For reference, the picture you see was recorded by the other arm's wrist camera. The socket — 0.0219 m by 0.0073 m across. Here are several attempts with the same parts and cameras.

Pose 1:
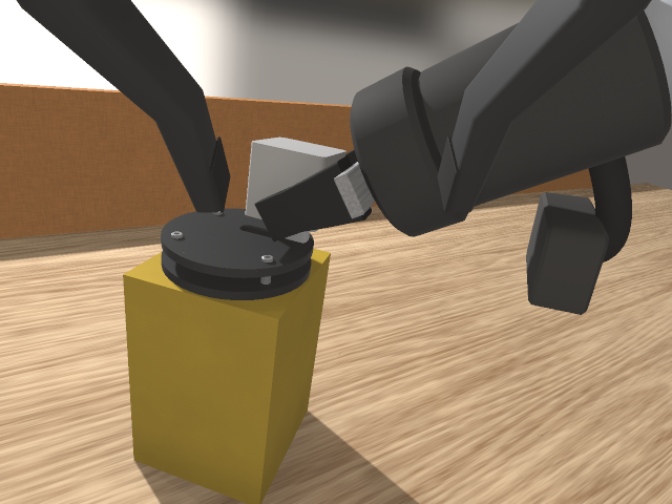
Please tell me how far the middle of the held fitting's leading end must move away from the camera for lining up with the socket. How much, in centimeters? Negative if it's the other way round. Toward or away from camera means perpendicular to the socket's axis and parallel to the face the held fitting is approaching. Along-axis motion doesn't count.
0.70

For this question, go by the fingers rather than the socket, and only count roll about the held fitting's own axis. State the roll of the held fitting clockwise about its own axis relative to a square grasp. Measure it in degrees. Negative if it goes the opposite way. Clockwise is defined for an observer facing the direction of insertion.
0

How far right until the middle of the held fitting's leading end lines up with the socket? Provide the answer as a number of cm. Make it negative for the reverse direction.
-1.60

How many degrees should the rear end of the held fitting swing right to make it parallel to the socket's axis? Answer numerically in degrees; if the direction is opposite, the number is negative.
-1
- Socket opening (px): (260, 231)

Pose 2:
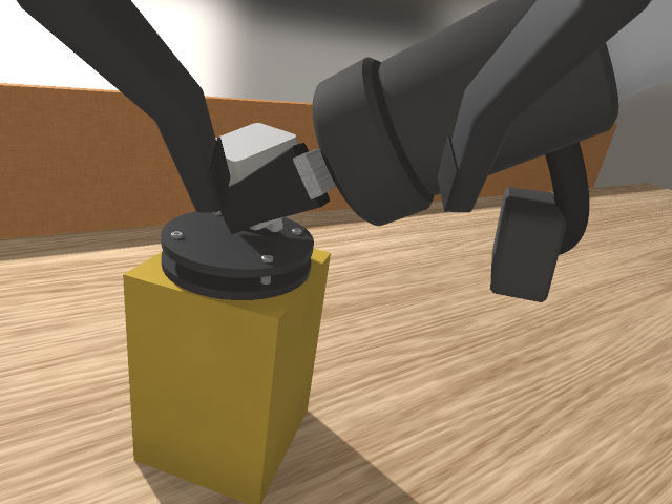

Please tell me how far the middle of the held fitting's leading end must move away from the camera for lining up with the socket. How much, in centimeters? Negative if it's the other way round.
-0.24

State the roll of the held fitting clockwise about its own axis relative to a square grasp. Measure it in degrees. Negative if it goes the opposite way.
33

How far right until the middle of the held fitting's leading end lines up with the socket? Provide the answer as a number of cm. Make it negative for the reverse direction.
-0.47

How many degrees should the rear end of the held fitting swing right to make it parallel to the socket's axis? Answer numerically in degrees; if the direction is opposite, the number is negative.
17
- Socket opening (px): (260, 231)

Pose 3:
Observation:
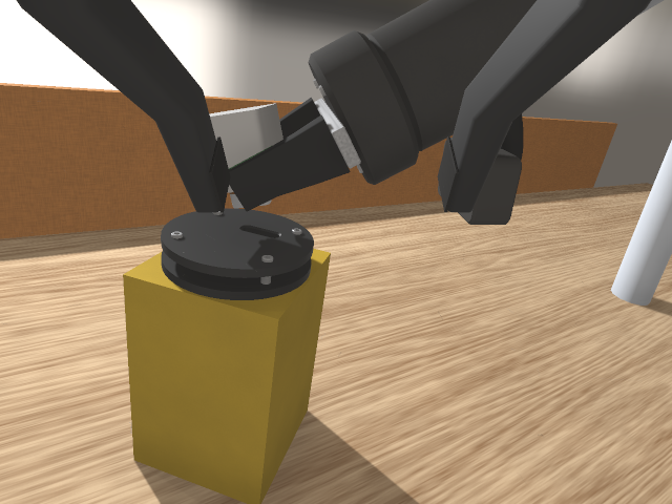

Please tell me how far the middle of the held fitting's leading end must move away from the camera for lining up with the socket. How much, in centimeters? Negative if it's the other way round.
-0.21

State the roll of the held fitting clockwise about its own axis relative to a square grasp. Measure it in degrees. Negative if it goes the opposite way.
16

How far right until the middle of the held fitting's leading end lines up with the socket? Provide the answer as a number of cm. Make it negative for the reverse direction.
0.54

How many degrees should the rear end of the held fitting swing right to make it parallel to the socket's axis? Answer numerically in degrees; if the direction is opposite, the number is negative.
16
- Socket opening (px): (260, 231)

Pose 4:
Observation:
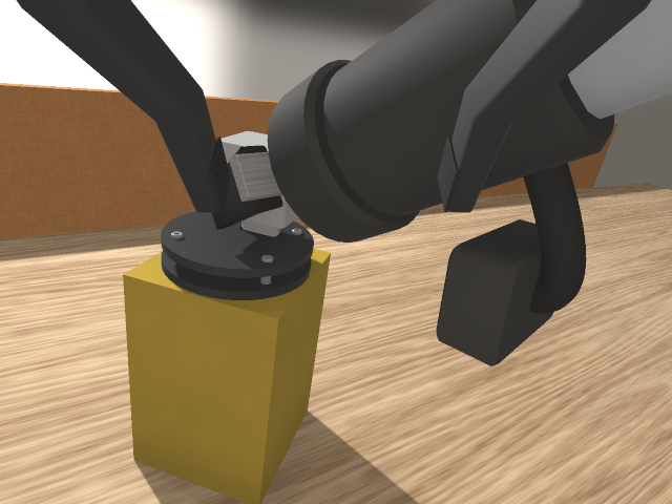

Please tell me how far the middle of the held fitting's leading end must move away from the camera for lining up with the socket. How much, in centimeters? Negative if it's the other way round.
0.00

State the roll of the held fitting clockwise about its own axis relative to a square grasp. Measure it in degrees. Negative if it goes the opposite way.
-28

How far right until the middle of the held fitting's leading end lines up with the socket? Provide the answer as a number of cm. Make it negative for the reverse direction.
0.00

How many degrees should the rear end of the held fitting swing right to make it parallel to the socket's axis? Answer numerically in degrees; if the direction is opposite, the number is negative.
0
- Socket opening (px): (260, 231)

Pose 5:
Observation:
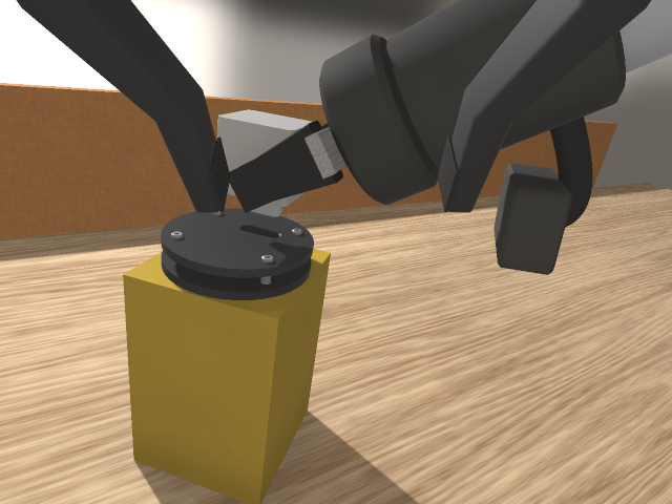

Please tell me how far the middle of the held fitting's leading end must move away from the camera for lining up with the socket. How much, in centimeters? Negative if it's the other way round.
0.00

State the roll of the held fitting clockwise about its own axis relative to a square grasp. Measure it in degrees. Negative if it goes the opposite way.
0

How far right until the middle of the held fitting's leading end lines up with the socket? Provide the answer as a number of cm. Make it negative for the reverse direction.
0.00

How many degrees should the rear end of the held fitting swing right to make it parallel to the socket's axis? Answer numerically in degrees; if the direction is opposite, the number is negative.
0
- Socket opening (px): (260, 231)

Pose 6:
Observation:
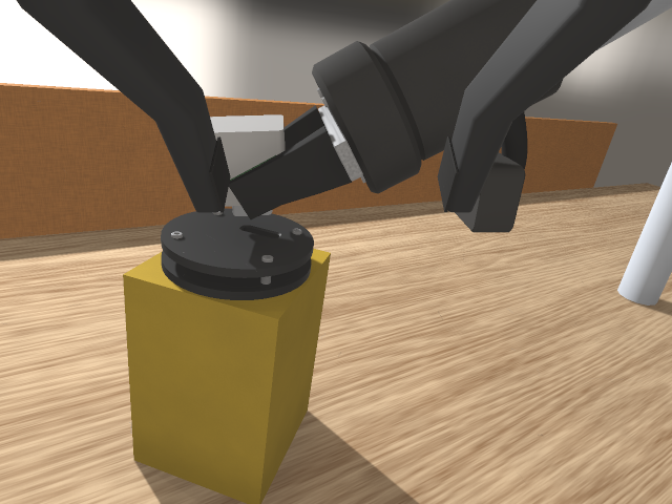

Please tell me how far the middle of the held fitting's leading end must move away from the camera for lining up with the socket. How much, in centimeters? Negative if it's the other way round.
-0.45

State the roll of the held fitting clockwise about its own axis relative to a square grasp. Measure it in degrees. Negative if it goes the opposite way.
0

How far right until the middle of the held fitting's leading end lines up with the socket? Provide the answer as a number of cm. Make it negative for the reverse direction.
0.48

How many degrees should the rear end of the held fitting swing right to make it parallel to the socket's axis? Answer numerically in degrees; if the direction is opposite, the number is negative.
9
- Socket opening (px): (260, 231)

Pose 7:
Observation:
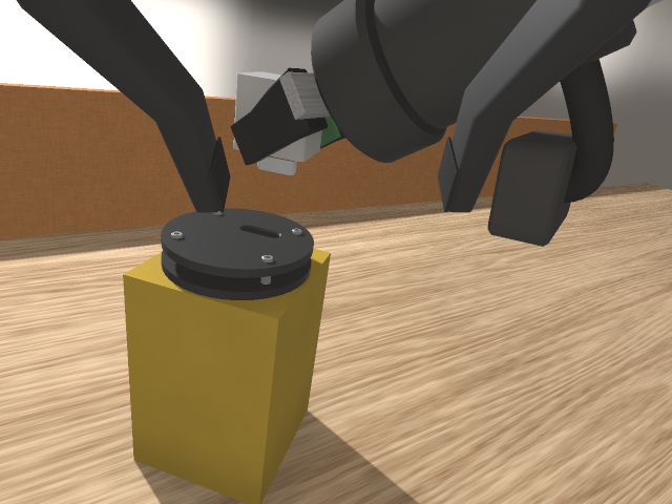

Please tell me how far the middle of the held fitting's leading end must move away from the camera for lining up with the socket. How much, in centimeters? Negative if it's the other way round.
-1.66

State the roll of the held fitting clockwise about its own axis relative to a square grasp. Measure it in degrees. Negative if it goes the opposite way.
-20

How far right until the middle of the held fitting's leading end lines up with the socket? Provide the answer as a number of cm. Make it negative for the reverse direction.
-0.62

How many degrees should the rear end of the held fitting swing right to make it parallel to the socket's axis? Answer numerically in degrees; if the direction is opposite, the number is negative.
0
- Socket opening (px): (260, 231)
